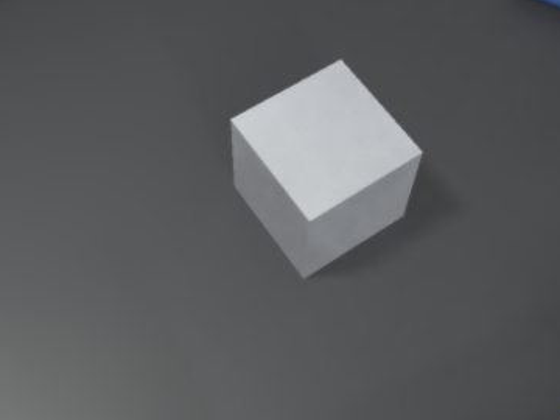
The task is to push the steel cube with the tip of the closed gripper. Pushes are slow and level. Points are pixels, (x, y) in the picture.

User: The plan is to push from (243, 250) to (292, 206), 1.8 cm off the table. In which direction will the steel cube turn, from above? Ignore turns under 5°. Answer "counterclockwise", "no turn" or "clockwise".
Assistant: no turn
